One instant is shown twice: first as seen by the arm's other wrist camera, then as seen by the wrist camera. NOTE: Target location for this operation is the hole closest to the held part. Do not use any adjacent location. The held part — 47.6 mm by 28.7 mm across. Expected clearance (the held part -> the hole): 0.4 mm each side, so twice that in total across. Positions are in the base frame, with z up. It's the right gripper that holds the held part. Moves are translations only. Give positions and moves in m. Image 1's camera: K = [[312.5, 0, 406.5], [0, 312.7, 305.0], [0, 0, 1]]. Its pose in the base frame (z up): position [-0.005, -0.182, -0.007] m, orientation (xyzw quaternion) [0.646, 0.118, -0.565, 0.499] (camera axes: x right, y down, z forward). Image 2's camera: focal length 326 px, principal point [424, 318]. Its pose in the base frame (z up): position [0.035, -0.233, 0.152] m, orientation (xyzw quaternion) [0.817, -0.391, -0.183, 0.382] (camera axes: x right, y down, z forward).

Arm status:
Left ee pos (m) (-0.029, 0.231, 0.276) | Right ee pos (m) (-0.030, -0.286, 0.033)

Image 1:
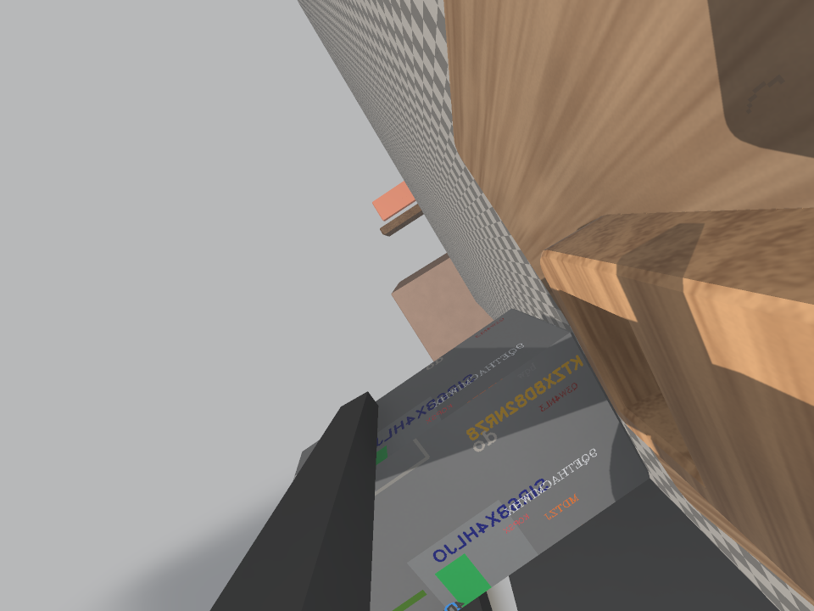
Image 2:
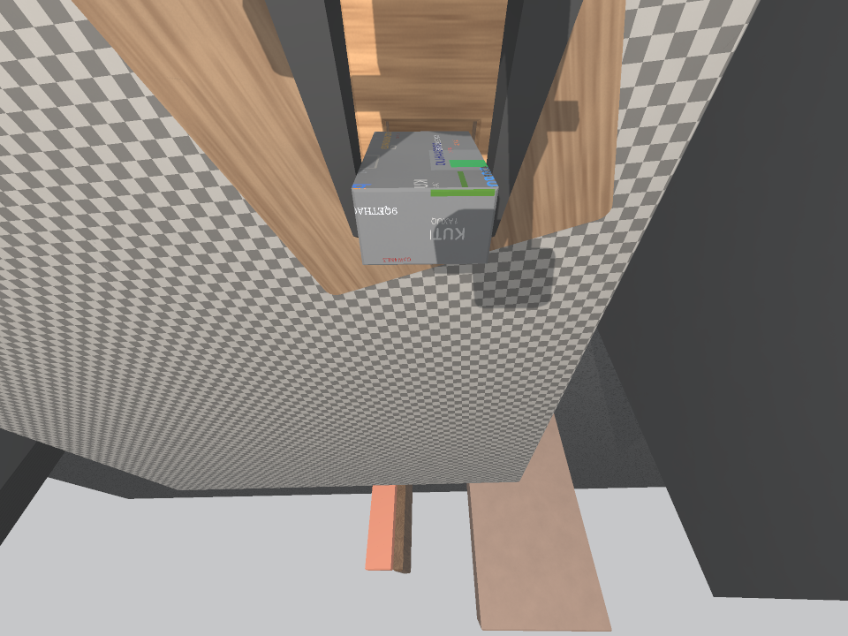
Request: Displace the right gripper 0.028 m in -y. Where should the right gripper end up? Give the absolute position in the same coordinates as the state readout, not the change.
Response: (-0.030, -0.314, 0.033)

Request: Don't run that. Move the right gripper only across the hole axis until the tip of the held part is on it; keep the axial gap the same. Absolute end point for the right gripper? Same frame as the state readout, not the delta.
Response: (-0.027, -0.290, 0.033)
